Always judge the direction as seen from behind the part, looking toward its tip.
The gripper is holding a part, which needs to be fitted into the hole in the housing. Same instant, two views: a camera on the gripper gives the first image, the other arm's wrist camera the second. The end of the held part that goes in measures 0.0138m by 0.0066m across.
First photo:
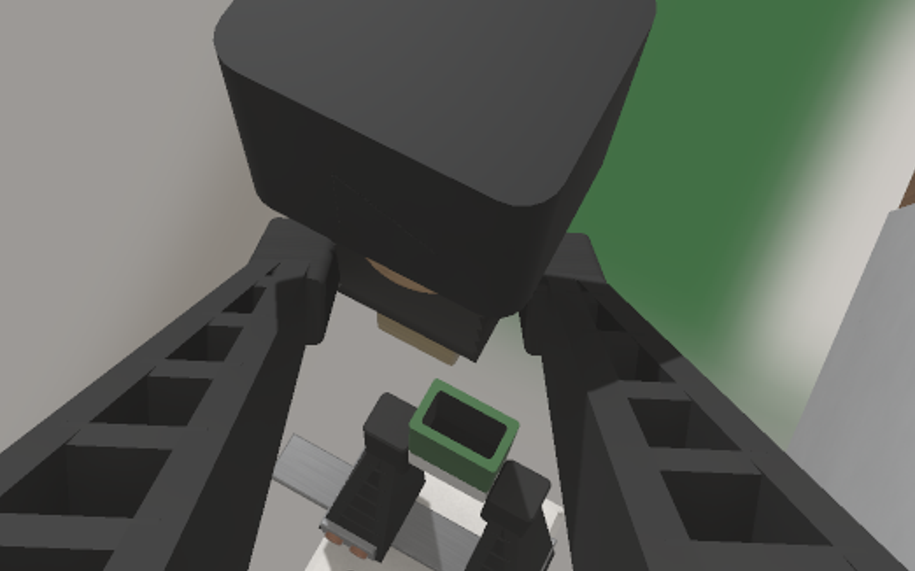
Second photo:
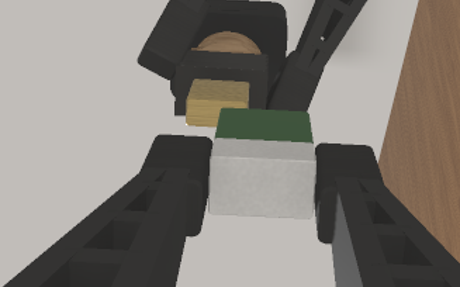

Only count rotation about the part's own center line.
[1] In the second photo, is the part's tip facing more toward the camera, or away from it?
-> Toward
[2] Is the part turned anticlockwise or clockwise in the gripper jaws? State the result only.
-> Clockwise
